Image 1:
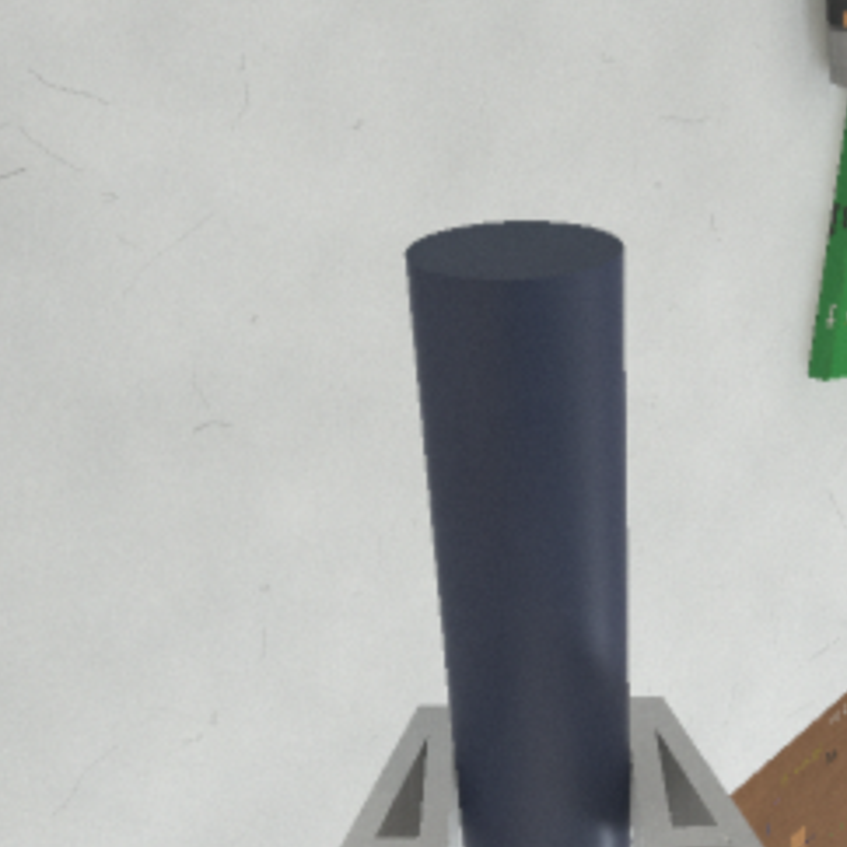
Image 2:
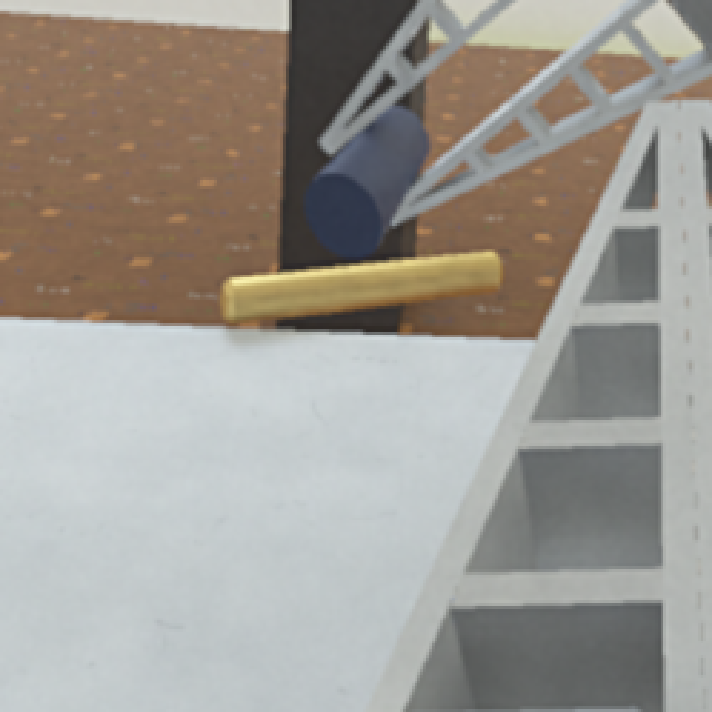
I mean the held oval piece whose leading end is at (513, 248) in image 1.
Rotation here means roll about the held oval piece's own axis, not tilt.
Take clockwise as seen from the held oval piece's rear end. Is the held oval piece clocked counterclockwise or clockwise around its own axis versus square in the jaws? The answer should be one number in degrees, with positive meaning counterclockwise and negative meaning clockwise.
8
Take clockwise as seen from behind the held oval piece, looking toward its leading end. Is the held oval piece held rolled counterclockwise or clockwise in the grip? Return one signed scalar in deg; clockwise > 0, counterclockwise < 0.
-8
